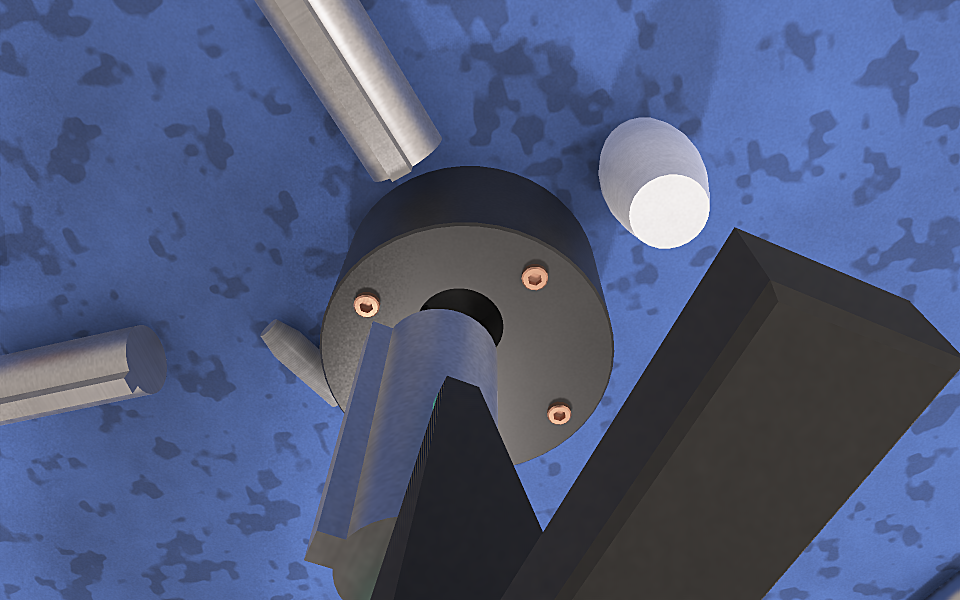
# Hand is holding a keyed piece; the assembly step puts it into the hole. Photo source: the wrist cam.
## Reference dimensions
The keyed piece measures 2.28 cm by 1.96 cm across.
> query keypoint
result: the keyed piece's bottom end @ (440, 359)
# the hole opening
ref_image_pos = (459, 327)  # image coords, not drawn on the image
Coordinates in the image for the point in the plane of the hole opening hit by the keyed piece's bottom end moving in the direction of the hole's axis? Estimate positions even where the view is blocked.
(452, 250)
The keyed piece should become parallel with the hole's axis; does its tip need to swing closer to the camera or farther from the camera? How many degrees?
0.0°
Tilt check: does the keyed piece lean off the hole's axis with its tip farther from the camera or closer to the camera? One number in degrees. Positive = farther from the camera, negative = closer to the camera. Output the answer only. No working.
0.0
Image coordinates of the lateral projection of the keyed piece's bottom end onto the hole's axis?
(450, 448)
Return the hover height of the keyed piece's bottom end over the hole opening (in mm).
43.5 mm
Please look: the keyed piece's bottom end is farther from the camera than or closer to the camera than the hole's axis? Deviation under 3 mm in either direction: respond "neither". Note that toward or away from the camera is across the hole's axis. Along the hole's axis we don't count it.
Closer
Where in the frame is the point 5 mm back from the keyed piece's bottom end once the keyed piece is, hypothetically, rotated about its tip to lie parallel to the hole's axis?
(438, 375)
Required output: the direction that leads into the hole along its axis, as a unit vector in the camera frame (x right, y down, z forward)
[0.01, -0.48, 0.88]
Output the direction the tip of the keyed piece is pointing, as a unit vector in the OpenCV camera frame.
[0.01, -0.48, 0.88]
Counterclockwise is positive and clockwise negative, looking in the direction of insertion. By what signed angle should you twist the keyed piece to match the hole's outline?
+33.8°
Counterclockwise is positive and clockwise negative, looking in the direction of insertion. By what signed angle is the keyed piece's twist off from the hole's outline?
-33.8°
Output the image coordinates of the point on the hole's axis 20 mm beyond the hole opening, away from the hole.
(456, 376)
